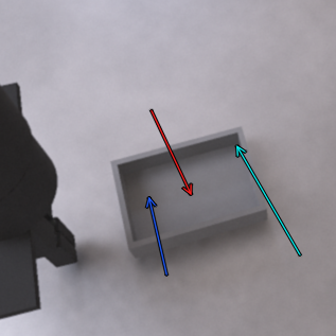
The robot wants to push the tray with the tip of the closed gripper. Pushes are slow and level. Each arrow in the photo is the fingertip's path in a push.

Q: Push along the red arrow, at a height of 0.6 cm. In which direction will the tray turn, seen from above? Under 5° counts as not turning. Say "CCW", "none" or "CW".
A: none

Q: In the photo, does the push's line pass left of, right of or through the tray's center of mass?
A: Through it

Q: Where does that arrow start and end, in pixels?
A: From (151, 110) to (190, 193)
